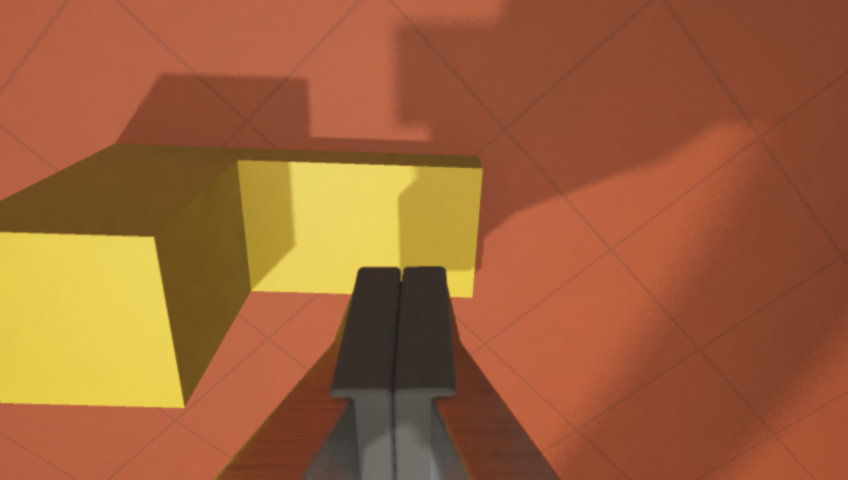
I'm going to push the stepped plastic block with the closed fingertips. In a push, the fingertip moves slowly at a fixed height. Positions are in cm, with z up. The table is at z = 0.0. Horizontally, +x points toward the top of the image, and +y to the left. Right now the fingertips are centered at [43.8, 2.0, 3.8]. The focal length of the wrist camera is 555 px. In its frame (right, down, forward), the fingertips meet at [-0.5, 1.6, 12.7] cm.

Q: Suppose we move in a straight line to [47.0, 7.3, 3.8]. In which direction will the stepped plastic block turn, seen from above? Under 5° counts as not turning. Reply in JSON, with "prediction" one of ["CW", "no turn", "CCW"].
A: {"prediction": "CCW"}

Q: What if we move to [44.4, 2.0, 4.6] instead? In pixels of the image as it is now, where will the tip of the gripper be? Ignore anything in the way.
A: [401, 305]
